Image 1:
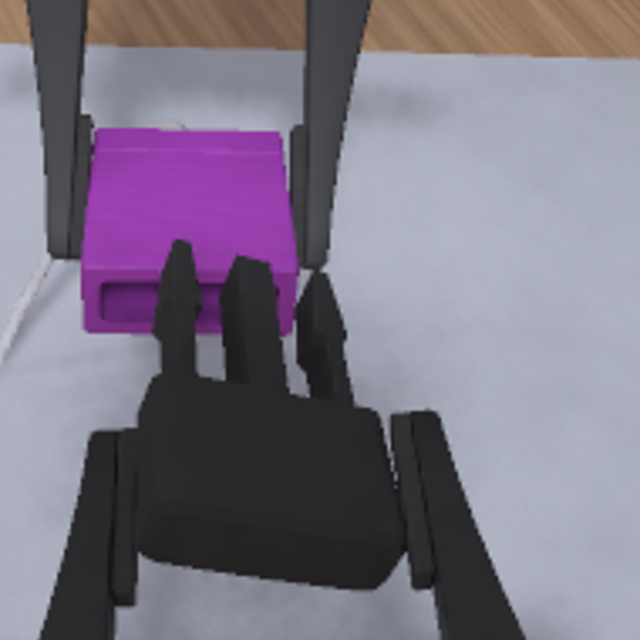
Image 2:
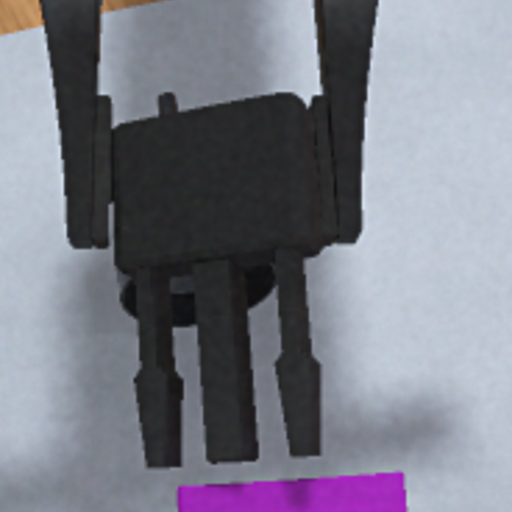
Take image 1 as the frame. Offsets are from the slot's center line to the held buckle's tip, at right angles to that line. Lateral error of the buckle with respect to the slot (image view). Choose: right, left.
Right
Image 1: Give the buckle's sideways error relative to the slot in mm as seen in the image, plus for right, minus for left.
+8 mm
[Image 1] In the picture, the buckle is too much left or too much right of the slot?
Too much right
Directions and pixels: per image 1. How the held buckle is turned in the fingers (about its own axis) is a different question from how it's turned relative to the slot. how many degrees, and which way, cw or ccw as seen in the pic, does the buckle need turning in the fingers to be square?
21.7° ccw
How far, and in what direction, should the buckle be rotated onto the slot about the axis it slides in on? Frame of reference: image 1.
15.6 degrees counterclockwise
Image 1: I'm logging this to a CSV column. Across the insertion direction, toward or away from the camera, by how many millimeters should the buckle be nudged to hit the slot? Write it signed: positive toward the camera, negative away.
-7
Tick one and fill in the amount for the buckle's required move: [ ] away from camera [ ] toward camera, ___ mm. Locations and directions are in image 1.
Away from camera, 7 mm
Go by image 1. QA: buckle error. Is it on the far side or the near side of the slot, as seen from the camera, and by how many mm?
Near side, 7 mm
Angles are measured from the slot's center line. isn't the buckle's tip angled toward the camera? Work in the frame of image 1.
no
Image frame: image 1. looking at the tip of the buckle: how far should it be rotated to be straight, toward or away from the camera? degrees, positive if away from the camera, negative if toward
-4.0°
